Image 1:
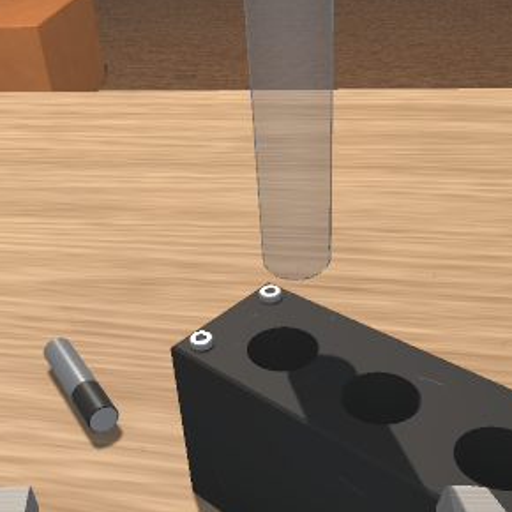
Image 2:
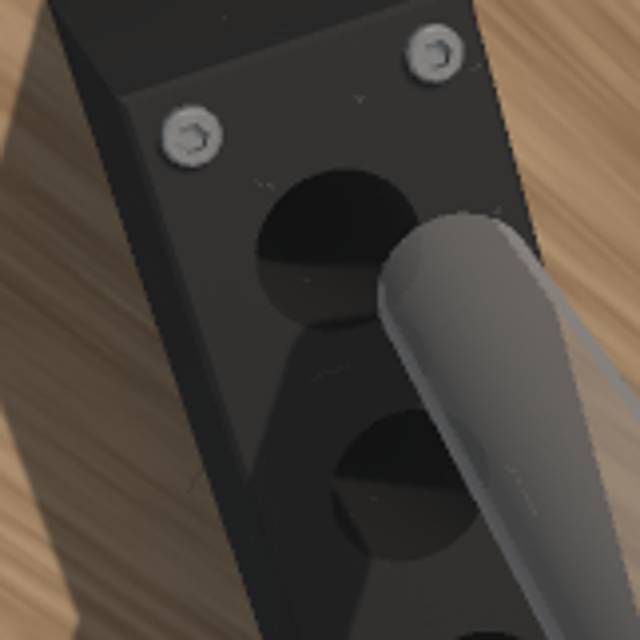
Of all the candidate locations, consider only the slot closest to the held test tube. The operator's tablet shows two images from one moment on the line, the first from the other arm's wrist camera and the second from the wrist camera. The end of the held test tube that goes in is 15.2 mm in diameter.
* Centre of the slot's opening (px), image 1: (282, 348)
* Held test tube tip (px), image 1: (296, 261)
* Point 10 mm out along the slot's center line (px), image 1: (281, 314)
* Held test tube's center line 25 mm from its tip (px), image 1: (293, 159)
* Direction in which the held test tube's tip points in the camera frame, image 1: [0.12, 0.70, 0.71]
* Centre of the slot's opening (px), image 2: (339, 250)
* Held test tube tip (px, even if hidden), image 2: (455, 285)
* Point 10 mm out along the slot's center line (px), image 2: (364, 281)
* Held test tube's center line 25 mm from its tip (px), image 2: (523, 395)
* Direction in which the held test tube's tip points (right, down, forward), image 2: [-0.32, -0.30, 0.90]
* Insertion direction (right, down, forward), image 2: [-0.38, -0.24, 0.89]
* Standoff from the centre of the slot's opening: 20.5 mm
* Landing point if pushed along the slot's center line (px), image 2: (397, 223)
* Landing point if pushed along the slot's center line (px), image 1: (297, 334)

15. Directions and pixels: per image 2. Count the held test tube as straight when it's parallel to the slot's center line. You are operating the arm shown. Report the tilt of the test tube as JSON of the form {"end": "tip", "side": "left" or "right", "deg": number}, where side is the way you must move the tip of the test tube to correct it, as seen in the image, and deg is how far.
{"end": "tip", "side": "left", "deg": 4}

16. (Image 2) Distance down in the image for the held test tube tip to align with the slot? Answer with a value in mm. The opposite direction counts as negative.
+2.1

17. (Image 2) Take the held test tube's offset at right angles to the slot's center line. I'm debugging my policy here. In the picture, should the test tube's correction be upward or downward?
Downward

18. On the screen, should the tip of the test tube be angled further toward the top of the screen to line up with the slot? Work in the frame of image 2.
No

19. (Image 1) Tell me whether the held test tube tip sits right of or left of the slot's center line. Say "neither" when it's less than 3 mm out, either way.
Right

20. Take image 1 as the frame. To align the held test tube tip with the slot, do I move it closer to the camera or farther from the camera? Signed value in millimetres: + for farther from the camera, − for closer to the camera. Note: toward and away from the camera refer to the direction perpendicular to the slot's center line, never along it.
-5.2

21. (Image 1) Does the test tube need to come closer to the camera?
Yes.
